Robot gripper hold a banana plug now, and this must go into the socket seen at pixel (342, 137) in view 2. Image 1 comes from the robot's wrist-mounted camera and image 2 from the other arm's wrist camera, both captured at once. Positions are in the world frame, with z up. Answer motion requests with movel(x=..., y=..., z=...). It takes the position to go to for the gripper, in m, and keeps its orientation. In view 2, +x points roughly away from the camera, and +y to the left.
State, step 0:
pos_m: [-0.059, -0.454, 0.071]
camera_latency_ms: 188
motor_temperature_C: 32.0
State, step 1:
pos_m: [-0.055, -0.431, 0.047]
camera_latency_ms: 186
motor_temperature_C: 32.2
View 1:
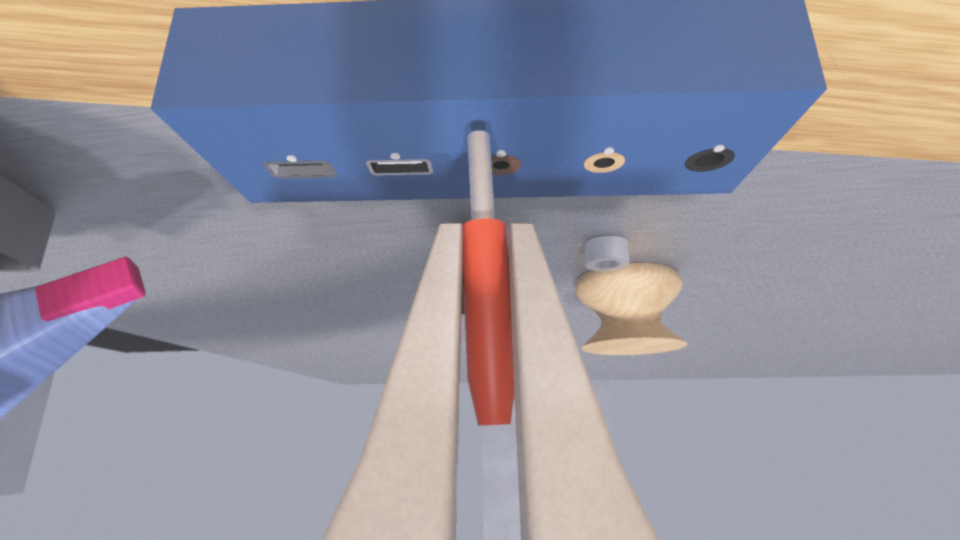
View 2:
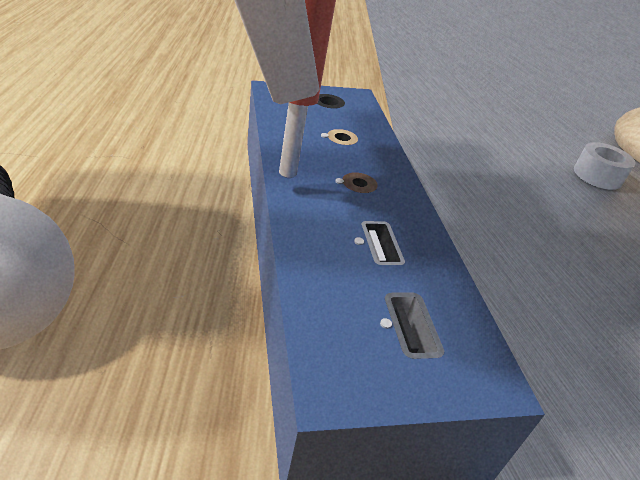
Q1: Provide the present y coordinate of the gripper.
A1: -0.431 m
